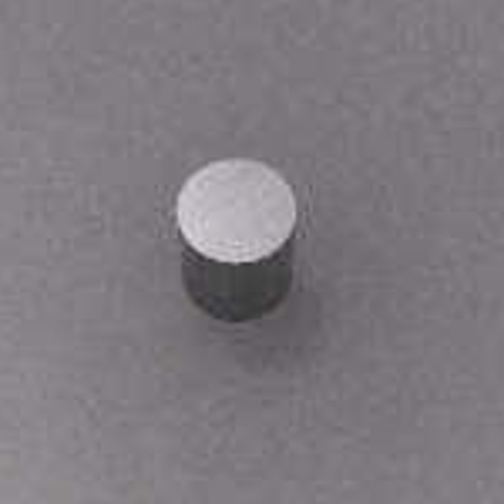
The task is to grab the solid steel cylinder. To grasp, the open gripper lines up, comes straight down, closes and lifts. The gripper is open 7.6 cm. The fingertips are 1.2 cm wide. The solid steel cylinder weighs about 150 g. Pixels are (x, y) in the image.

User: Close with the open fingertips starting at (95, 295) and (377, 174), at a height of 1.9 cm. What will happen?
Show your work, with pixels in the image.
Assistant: Way in: clear.
The fingers overlap it by 1.2 cm from their tips.
Width at the pads: 2.7 cm
Once gripped, the pads press on it head-on.
Weight: about 150 g
Center of mass: (236, 242), 0.0 cm horizontally from the middle of where it's gripped
The pads can hold that.
Answer: It's held firmly, and lifts cleanly.
